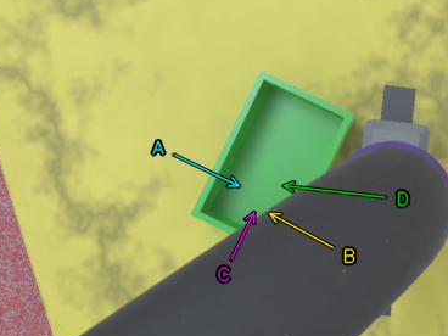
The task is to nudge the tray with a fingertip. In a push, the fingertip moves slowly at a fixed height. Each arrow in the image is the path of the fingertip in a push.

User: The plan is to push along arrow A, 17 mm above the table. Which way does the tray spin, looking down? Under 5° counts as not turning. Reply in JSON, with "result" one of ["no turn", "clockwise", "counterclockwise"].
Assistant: {"result": "counterclockwise"}
